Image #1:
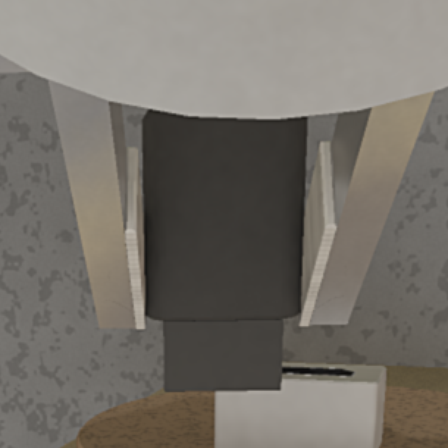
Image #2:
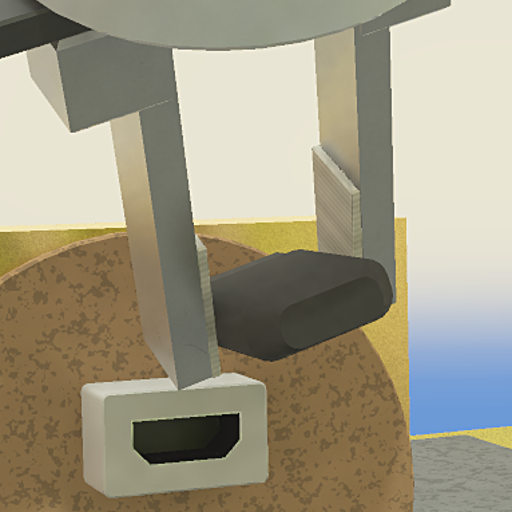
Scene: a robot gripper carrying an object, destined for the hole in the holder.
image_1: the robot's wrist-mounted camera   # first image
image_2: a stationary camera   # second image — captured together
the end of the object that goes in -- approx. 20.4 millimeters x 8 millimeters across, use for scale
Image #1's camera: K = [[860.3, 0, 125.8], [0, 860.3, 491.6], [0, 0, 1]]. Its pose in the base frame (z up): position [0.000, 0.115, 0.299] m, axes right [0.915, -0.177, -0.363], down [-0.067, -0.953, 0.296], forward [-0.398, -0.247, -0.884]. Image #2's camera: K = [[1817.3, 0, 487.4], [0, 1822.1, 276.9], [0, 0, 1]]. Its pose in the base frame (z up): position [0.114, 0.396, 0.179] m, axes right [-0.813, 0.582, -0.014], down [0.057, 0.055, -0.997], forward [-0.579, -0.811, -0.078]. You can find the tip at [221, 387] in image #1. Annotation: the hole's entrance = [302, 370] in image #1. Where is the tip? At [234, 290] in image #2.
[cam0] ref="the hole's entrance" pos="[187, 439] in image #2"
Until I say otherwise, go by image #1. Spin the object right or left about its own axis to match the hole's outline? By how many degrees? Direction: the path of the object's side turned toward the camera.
18 degrees left
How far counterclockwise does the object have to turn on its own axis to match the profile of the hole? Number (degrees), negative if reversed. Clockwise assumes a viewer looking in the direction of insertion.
-18
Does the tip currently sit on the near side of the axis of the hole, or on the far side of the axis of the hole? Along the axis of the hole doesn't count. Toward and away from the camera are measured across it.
Near side
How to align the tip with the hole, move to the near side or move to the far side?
Far side
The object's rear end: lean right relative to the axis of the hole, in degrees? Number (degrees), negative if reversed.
0
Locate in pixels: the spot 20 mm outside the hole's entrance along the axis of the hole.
[305, 269]
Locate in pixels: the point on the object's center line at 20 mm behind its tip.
[222, 272]
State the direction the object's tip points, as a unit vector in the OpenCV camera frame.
[0.02, 0.95, 0.31]
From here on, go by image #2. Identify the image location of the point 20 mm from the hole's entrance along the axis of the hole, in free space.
[220, 455]
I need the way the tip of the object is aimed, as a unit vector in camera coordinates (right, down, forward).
[-0.44, -0.06, 0.90]
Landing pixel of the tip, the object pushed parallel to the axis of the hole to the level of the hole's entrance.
[231, 290]
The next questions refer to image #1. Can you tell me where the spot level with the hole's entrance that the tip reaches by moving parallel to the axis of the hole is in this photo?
[221, 394]
